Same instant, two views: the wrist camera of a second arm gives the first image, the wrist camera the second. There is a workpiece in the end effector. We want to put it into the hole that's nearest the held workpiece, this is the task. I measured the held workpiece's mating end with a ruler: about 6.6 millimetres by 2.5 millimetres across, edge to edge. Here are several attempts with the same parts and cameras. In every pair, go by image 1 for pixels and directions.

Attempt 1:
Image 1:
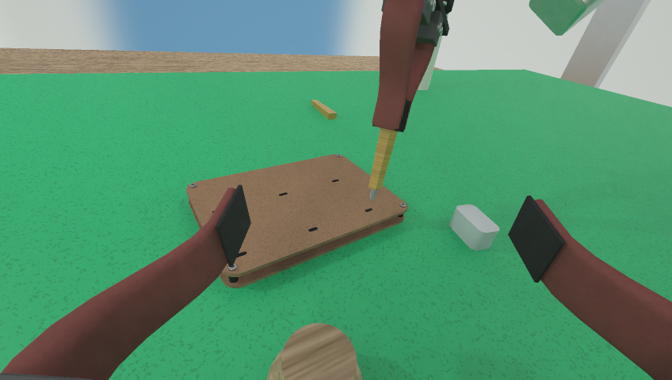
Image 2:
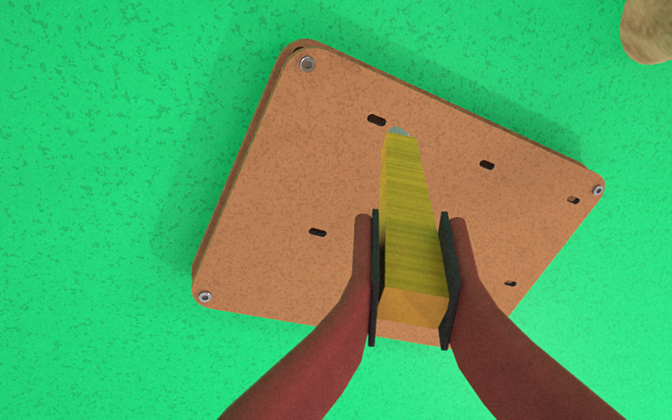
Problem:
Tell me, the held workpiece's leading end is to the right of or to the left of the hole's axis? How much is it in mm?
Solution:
Right, 0.6 mm
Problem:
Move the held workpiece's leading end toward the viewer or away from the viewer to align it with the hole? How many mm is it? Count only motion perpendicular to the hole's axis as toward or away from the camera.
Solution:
Away, 2.9 mm
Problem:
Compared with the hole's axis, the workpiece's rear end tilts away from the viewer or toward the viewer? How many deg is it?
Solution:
Away, 19.2°
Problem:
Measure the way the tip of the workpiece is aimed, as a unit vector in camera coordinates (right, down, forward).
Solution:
[-0.20, 0.95, 0.25]

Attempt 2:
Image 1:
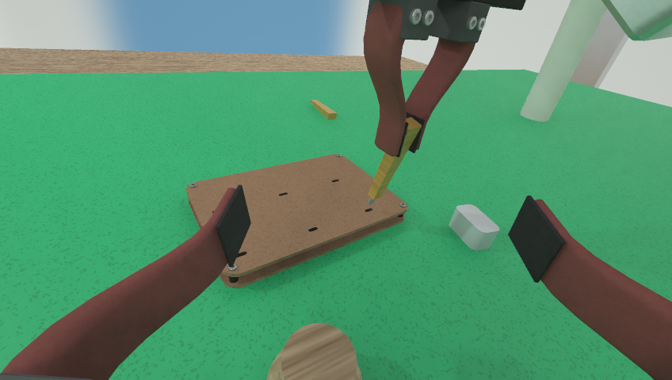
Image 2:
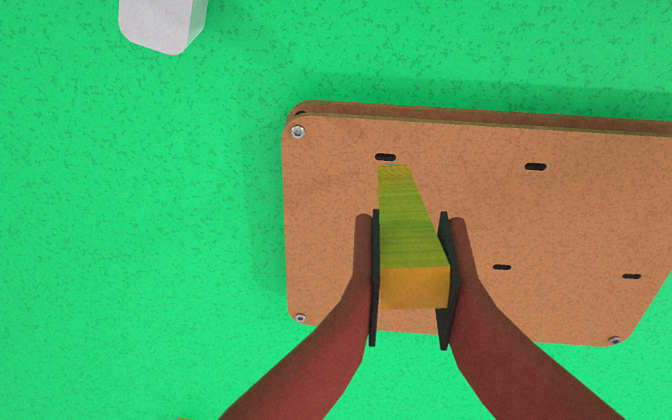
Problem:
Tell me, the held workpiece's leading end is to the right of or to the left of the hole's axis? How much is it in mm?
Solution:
0.0 mm
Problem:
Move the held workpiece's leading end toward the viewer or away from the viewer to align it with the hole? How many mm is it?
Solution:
Away, 1.9 mm
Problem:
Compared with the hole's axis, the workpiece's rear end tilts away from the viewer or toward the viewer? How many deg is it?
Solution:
Toward, 9.7°
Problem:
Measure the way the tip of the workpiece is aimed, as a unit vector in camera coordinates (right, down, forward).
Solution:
[-0.24, 0.68, 0.69]

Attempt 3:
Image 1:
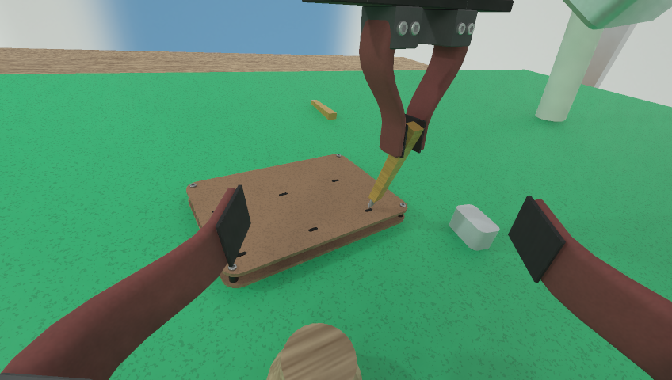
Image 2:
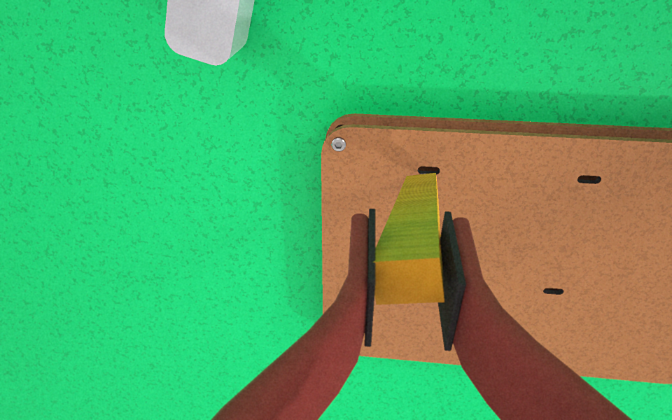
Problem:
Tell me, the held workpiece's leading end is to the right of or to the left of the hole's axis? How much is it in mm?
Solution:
Right, 0.2 mm
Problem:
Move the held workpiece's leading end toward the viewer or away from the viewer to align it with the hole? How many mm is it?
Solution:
Toward, 1.8 mm
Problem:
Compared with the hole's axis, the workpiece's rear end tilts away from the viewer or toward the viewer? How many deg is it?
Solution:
Toward, 3.5°
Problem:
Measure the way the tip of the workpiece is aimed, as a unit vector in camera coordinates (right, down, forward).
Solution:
[-0.31, 0.73, 0.61]

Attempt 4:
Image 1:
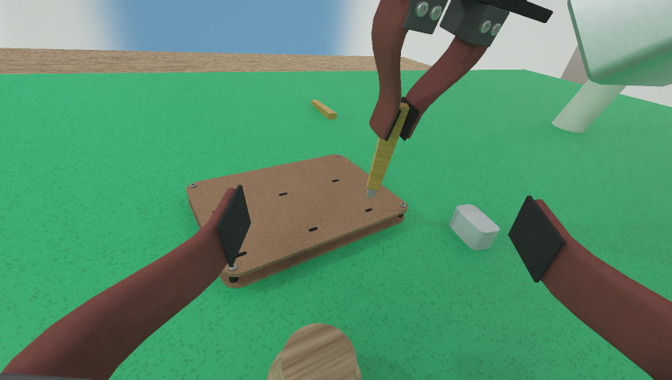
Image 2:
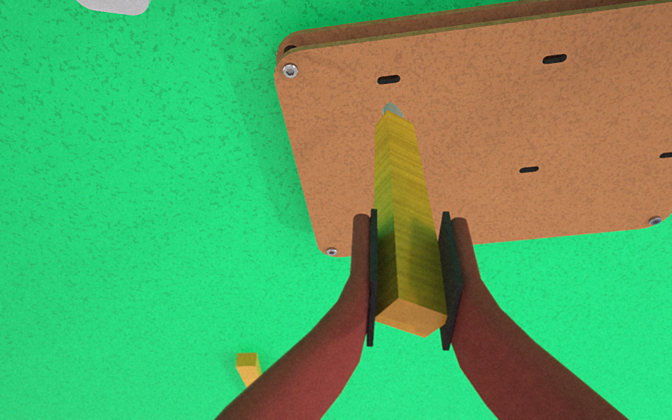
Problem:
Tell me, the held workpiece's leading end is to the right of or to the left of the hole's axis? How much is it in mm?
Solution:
Left, 1.3 mm
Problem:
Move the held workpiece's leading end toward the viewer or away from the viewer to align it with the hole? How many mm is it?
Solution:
Toward, 1.2 mm
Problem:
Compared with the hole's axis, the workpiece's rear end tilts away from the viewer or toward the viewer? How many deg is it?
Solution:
Toward, 0.1°
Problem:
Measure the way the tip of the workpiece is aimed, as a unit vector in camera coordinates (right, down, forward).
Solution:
[-0.18, 0.81, 0.56]

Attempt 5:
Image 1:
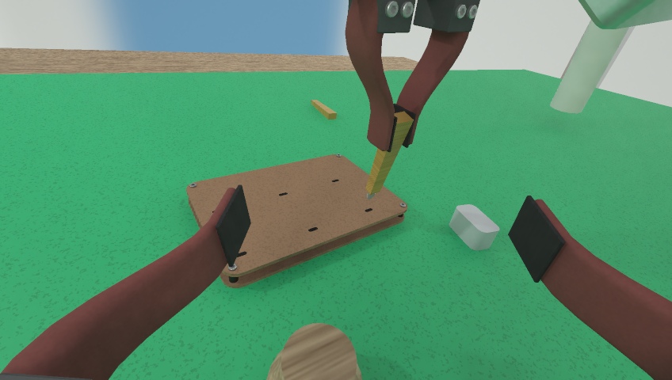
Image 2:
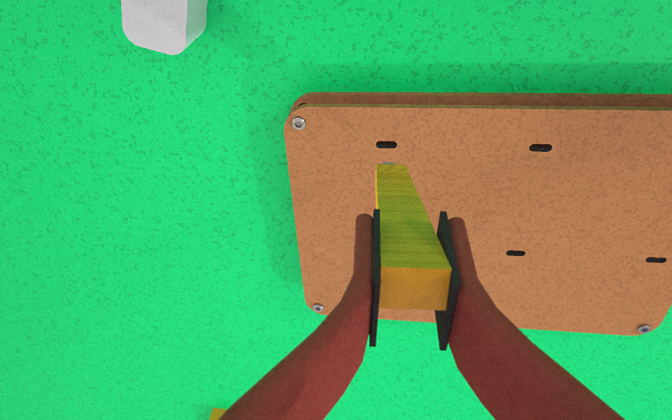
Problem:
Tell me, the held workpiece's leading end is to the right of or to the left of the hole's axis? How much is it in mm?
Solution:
Left, 1.3 mm
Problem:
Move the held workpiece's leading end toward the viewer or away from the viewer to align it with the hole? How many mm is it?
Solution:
0.0 mm
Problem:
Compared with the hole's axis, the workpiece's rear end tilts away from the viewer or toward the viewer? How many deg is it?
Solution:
Toward, 13.5°
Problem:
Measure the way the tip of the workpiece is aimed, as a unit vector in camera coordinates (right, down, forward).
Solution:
[-0.16, 0.66, 0.73]
